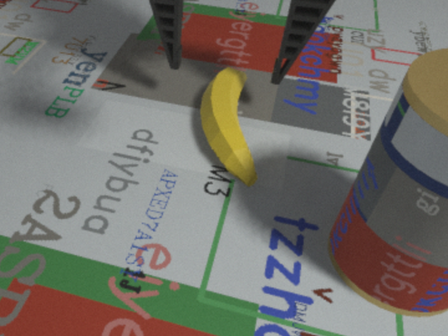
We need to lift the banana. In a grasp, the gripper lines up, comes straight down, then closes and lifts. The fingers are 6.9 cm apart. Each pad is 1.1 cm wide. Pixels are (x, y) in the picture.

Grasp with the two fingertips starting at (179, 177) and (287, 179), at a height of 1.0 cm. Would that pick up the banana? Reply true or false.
false
